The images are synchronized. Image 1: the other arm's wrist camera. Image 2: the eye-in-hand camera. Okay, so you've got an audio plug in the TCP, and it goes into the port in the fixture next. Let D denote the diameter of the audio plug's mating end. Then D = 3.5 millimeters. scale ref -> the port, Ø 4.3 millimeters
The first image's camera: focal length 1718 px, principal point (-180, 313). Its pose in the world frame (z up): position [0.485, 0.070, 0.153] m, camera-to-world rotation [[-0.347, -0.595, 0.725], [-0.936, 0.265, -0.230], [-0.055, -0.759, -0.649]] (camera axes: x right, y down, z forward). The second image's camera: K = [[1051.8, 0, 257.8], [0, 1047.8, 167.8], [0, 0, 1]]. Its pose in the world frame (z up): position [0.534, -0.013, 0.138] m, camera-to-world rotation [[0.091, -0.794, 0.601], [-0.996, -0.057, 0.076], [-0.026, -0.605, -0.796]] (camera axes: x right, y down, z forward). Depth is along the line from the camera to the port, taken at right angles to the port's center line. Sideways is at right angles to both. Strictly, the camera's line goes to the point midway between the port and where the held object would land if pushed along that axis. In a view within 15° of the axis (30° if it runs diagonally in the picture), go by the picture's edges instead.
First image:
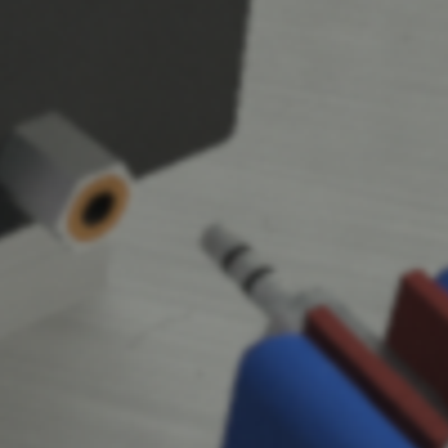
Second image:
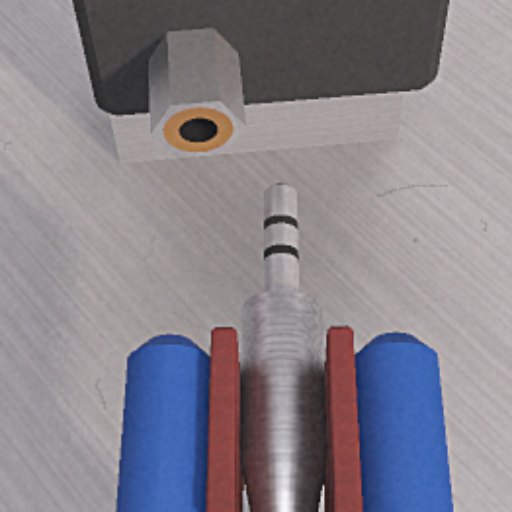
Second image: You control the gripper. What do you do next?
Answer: Swing the audio plug's back end 5° to the right and 3° nearer to the camera, pivoting on its tip. Shift the audio plug 8 mm to the left and 2 mm nearer to the camera. Then push it straight in.
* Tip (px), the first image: (210, 233)
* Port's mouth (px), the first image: (97, 208)
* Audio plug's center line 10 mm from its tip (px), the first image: (272, 295)
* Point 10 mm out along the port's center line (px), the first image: (163, 261)
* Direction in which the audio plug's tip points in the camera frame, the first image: [-0.43, -0.61, 0.66]
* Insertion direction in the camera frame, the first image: [-0.51, -0.54, 0.67]
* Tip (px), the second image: (280, 189)
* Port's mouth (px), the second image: (198, 130)
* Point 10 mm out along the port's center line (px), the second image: (203, 204)
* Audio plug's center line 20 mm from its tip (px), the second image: (282, 365)
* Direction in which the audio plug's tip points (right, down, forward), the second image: [0.00, -0.83, 0.56]
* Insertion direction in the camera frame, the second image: [-0.09, -0.79, 0.60]
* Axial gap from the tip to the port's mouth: 8 mm
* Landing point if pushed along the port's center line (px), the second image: (273, 134)
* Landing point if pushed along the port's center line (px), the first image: (161, 195)
